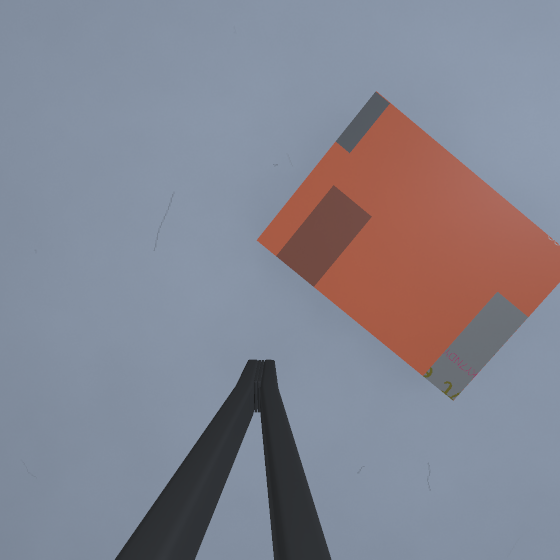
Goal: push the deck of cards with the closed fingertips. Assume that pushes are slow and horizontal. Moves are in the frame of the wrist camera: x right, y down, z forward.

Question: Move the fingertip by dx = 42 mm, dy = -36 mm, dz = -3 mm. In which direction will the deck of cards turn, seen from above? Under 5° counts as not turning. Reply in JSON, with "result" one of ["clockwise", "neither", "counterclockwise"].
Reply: {"result": "neither"}

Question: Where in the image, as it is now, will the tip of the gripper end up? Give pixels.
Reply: (368, 282)

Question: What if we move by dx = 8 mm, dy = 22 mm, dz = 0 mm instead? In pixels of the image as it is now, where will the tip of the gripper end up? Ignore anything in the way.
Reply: (281, 427)

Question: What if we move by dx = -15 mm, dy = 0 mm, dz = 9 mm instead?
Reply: (228, 366)

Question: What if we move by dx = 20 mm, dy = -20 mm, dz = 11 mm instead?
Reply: (308, 319)
